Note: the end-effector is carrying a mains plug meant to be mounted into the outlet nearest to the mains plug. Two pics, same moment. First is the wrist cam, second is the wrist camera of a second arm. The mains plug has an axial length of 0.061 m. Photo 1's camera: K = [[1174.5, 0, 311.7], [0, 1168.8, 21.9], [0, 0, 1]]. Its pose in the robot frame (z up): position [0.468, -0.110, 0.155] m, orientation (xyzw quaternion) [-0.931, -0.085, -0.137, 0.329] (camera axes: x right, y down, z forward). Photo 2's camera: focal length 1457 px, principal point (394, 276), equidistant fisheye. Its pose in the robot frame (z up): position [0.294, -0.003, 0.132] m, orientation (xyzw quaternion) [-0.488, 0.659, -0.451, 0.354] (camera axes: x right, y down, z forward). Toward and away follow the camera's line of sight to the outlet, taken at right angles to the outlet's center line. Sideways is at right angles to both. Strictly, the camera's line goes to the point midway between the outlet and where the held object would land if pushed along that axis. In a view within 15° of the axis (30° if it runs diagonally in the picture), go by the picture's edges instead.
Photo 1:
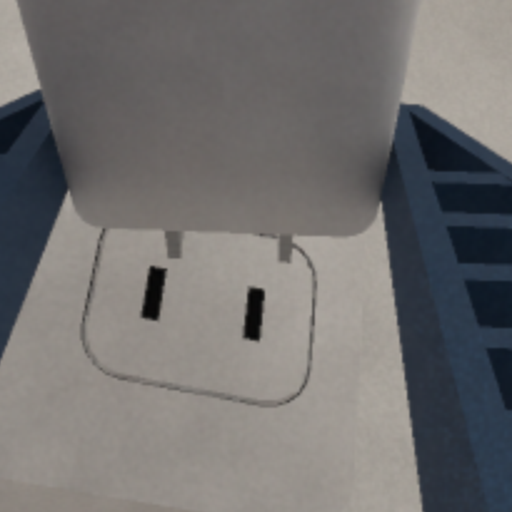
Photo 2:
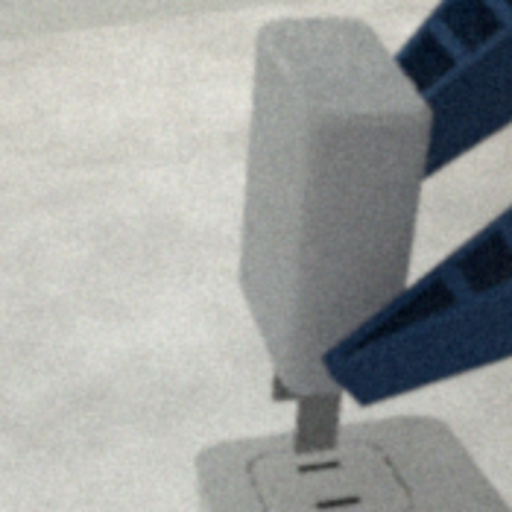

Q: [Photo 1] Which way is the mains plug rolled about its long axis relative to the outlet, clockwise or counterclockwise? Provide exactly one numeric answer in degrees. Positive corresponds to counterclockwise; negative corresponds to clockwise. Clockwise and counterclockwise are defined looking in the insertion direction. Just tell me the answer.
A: +3.5
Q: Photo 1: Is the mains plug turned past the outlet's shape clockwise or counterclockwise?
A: counterclockwise
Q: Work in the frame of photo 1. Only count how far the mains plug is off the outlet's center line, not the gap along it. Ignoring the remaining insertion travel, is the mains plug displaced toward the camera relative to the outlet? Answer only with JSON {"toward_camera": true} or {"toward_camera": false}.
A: {"toward_camera": false}
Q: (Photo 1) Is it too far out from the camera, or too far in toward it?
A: Too far out from the camera, 3 mm.
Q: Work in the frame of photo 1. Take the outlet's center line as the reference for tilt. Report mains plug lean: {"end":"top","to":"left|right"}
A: {"end":"top","to":"left"}
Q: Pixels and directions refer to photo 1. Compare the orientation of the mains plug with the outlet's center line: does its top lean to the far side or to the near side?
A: Near side
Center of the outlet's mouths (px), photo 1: (204, 303)
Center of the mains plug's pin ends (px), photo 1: (231, 237)
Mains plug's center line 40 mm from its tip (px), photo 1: (225, 49)
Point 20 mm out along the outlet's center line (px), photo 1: (248, 229)
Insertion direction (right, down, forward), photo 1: [-0.31, 0.59, 0.75]
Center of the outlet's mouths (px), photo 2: (328, 484)
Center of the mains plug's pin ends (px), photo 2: (302, 424)
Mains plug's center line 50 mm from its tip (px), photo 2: (333, 138)
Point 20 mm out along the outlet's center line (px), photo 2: (322, 368)
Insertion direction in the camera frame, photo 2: [0.03, 0.94, 0.34]
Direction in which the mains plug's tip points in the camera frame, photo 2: [-0.12, 0.83, 0.55]
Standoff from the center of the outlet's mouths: 11 mm
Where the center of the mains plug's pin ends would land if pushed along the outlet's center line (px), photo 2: (306, 487)
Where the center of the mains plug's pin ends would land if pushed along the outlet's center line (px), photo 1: (208, 277)
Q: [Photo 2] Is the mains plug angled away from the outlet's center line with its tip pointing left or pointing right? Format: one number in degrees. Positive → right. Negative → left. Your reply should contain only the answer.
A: -7.3
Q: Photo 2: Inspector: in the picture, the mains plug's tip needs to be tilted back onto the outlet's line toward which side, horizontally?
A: Right
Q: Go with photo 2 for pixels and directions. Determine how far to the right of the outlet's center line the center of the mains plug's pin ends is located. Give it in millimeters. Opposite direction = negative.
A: -4
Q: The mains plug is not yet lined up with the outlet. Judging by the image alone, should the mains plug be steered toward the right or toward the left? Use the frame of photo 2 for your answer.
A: Toward the right
